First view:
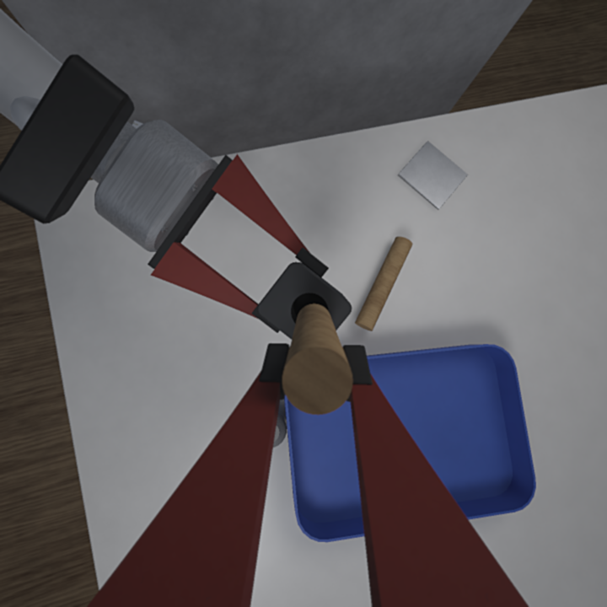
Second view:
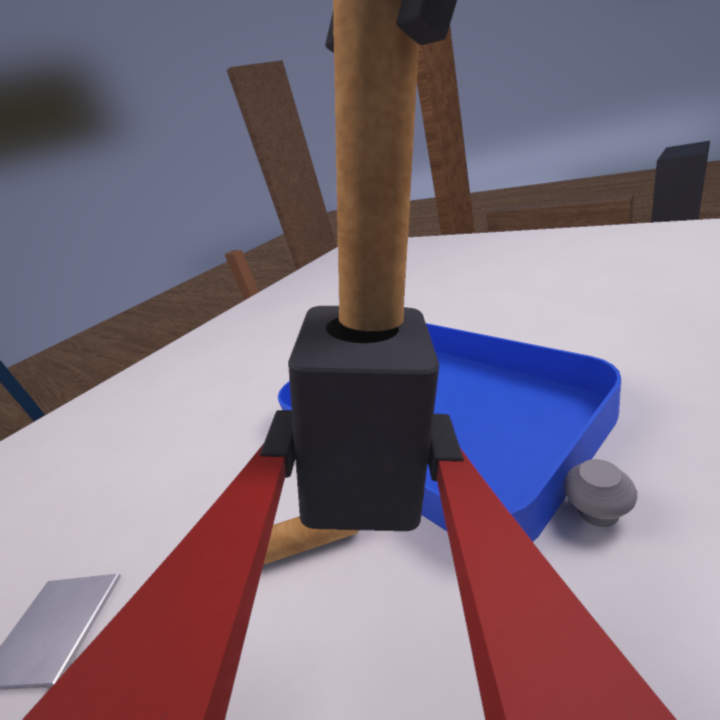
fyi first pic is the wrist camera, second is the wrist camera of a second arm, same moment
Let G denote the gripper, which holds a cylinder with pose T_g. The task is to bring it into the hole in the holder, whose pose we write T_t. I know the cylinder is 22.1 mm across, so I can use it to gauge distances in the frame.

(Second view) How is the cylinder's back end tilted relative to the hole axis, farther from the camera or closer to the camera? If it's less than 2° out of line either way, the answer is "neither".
neither

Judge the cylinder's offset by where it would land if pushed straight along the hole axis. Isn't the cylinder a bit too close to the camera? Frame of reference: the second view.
No

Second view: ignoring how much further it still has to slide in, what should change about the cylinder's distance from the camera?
make it closer
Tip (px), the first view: (314, 321)
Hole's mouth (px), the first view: (309, 311)
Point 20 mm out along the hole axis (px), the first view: (308, 316)
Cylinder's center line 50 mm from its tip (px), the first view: (314, 337)
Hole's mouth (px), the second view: (362, 327)
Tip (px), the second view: (371, 318)
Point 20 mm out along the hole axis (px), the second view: (363, 267)
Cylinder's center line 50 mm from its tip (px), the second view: (374, 155)
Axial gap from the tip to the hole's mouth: 0.9 mm
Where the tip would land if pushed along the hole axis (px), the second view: (371, 321)
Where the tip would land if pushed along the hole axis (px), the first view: (314, 320)

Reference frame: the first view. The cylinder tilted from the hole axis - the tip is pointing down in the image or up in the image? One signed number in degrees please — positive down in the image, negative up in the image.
0

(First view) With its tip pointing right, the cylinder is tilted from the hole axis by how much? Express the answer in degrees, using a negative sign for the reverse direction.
-1
